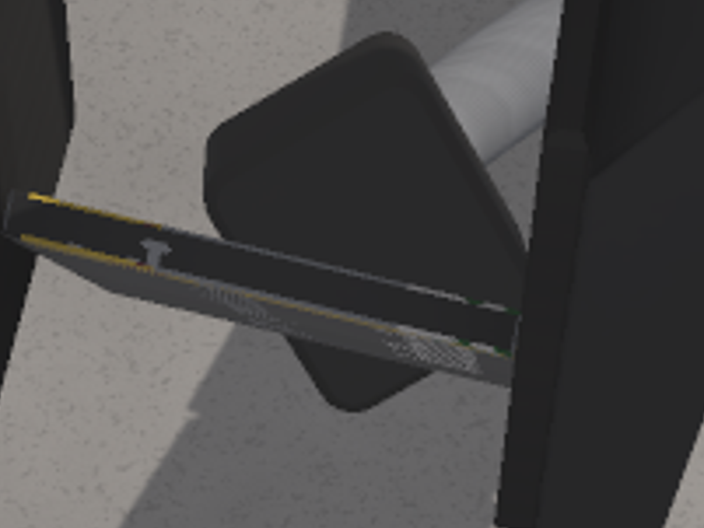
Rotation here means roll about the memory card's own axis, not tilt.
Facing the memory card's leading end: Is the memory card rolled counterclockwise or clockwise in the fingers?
counterclockwise
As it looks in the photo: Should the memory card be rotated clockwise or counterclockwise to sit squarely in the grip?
counterclockwise
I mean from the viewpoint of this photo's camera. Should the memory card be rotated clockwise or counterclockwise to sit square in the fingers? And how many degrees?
counterclockwise, 5 degrees
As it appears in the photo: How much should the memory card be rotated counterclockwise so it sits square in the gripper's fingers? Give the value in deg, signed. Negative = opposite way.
5
